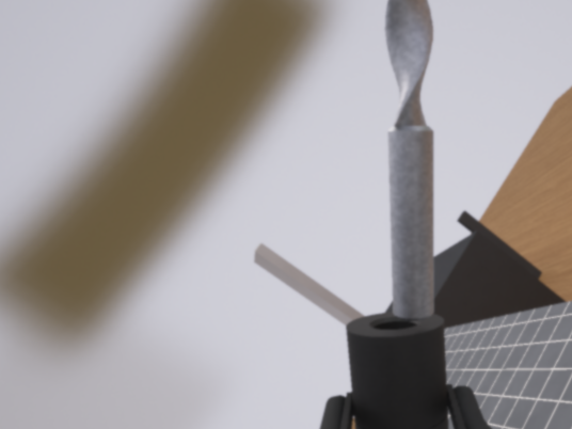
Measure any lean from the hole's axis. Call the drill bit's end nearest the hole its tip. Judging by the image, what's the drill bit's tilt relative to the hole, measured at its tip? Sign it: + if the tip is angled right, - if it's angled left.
-2°
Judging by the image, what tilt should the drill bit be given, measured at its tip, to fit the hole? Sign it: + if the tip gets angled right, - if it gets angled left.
2°
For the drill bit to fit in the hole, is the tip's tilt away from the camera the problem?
Yes
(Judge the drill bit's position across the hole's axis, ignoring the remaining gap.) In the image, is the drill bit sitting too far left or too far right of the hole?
Right
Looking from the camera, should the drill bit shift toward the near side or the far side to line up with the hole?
Far side
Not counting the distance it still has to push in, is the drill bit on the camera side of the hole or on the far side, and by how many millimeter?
On the camera side, 8.0 mm.
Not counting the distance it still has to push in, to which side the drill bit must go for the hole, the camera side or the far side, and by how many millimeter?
To the far side, 8.0 mm.
